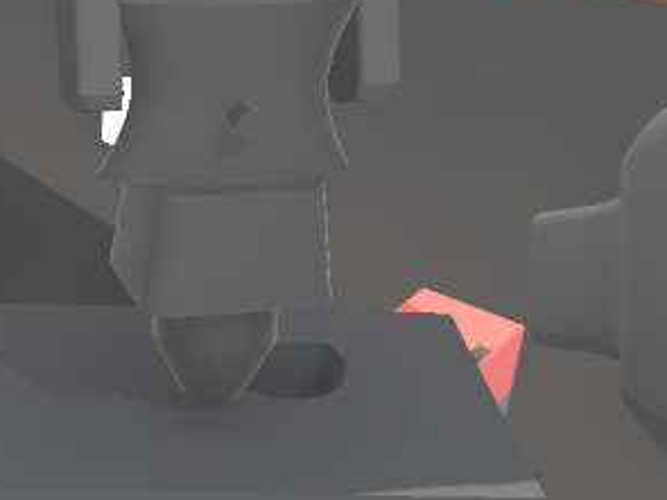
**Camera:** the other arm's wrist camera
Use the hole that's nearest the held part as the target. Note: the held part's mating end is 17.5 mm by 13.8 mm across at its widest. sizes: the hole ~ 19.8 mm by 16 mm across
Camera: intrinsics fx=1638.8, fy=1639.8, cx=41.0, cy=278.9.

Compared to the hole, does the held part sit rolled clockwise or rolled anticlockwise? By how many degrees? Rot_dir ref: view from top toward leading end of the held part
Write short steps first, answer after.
Across its leading end, its midline runs from (180, 389) to (241, 384)
Matched to the hole, that would run from (179, 386) to (242, 386)
So it's rolled about 10° anticlockwise
=> 10 degrees anticlockwise
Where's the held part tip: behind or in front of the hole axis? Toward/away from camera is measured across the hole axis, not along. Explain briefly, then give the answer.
Leading end at (211, 386), hole at (282, 363)
Gap along the axis ≈ 2.4 mm
Pushed straight in, it lands at (209, 400)
Its miss has a component of 46.4 px toward the viewer
Scale that way ≈ 3.56 px/mm
Offset = 46.4 / 3.56 = 13.0 mm
=> In front
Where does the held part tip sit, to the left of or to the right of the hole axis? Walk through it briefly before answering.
Leading end at (211, 386), hole at (282, 363)
Gap along the axis ≈ 2.4 mm
Pushed straight in, it lands at (209, 400)
Its miss has a component of 67.4 px to the left
Scale that way ≈ 6.82 px/mm
Offset = 67.4 / 6.82 = 9.9 mm
=> Left
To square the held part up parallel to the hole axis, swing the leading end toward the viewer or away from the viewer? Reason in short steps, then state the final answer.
If it were straight, the held part would be seen about 58° from end-on
It's seen about 64° from end-on
Its top leans 64 - 58 = 6° away from the viewer, so its leading end points toward the viewer
=> Away
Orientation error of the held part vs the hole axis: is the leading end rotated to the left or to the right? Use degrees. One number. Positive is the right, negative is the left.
3
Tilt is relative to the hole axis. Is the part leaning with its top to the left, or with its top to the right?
Top to the left
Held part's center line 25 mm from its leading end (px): (221, 224)
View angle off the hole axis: 59 degrees
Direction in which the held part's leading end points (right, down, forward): [-0.02, 0.92, 0.39]
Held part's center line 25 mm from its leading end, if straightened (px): (229, 232)
